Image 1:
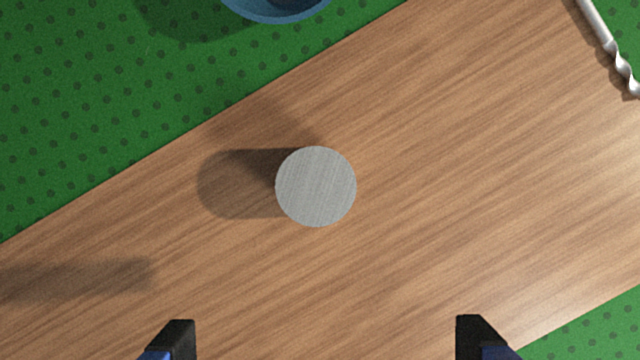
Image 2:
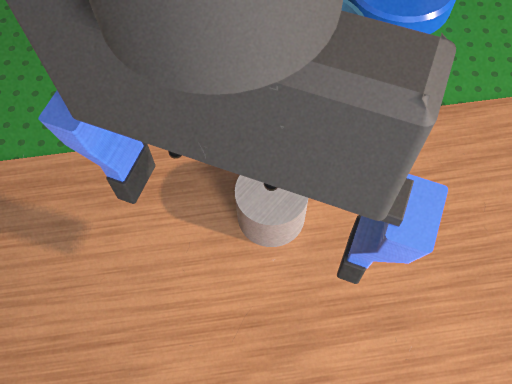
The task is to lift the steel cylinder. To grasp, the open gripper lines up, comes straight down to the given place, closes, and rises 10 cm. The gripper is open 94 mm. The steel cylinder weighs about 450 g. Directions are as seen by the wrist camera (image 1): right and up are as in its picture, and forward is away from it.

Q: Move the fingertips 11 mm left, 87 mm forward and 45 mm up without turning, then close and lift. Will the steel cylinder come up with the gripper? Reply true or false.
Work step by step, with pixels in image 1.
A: Open fingertips: (227, 206) and (382, 203)
Their height above the table: 18 mm
Way in: clear.
The fingers overlap it by 18 mm from their tips.
Width at the pads: 44 mm
Once gripped, the pads press on it about 10° from head-on.
Weight: about 450 g
Center of mass: (316, 183), 14 mm horizontally from the middle of where it's gripped
The pads can hold that.
Answer: true
